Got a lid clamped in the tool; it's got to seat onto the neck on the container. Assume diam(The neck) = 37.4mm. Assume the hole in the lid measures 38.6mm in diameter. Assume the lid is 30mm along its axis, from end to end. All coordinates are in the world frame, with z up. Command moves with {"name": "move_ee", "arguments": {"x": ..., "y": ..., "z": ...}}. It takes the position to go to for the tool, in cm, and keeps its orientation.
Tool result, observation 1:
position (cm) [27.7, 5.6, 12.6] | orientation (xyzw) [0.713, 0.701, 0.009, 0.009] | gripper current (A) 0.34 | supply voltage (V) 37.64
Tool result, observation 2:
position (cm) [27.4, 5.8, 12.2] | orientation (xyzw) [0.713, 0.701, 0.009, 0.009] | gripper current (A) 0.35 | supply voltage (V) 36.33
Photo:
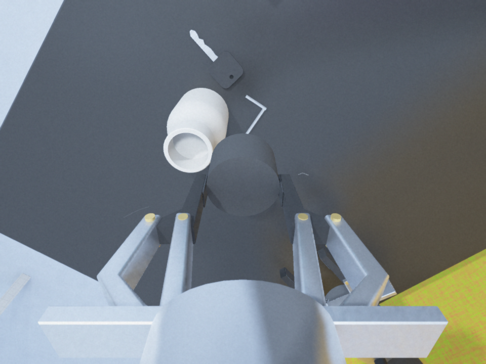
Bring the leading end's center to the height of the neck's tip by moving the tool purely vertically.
{"name": "move_ee", "arguments": {"x": 27.4, "y": 5.8, "z": 9.7}}

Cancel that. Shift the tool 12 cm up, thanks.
{"name": "move_ee", "arguments": {"x": 27.4, "y": 5.8, "z": 24.2}}

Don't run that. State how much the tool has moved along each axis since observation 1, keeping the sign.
[-0.3, 0.2, -0.4]
